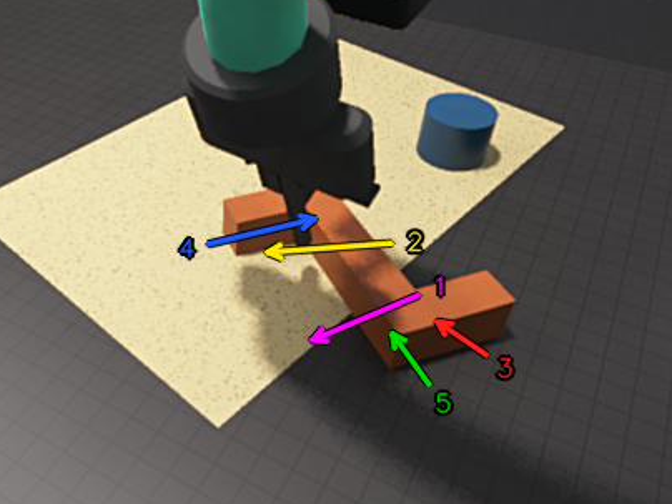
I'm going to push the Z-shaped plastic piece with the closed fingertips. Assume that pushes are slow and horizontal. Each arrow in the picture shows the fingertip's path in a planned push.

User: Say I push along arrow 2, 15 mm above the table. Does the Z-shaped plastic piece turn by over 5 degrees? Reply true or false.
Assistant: true
